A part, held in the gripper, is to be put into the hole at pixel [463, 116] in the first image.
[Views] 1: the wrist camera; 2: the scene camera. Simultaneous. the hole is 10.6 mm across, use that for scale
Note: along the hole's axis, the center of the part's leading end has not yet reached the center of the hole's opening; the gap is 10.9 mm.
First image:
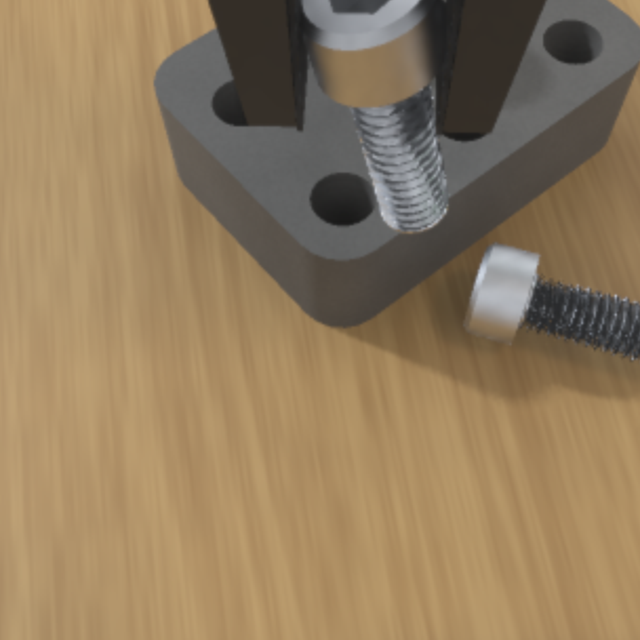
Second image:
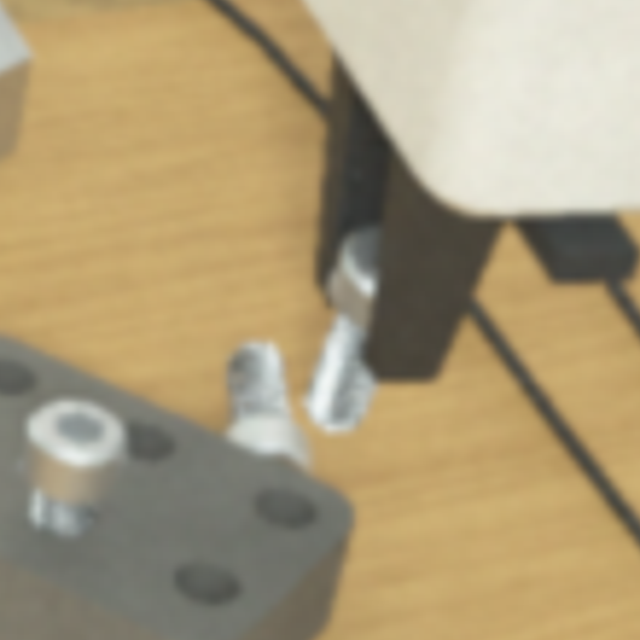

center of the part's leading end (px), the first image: (415, 206)
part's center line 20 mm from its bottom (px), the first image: (390, 96)
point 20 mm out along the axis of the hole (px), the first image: (482, 10)
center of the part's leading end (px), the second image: (333, 409)
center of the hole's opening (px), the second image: (143, 441)
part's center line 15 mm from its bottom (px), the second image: (358, 346)
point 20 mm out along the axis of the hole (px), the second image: (165, 338)
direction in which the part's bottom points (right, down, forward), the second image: [-0.22, 0.57, 0.79]
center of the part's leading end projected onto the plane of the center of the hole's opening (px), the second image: (320, 465)
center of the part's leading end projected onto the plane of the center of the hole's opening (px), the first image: (409, 253)
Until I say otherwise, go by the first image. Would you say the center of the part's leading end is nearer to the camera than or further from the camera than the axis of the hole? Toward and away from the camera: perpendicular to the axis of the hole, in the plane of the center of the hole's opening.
nearer
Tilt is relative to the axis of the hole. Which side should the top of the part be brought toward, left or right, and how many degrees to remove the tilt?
Right, 13°
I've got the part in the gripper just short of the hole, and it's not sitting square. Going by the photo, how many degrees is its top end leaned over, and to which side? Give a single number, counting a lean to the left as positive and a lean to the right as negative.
13°
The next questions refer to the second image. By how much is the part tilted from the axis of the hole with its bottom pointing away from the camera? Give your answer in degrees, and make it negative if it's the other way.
12
